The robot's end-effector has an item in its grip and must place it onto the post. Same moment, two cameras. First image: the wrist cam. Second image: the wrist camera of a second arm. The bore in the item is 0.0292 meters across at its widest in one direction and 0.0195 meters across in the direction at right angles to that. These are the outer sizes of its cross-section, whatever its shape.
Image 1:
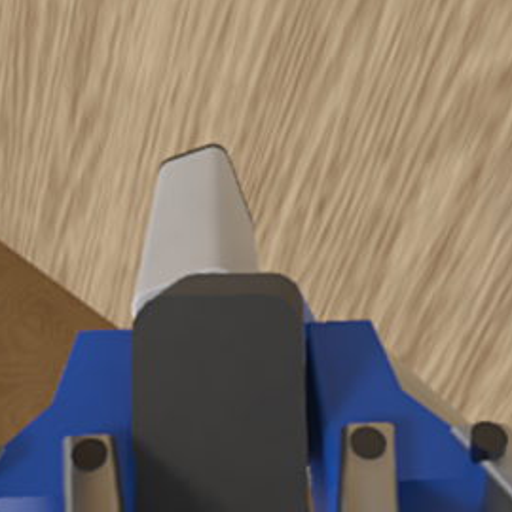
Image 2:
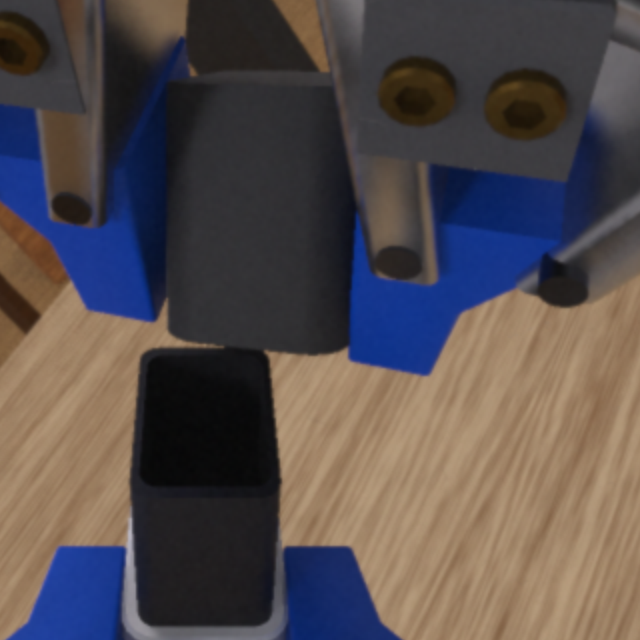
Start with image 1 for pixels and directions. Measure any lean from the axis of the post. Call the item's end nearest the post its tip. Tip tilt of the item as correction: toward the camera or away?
As correction, the tip should be tilted 18° toward the camera.

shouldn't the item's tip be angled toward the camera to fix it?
yes

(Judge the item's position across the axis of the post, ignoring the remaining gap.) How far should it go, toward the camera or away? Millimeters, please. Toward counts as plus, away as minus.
-12.9 mm

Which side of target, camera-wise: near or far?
Near.

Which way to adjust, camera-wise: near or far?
Far.

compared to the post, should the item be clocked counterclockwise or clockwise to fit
counterclockwise

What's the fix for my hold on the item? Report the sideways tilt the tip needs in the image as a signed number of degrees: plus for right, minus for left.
-6°

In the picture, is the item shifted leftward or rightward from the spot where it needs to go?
It's shifted rightward.
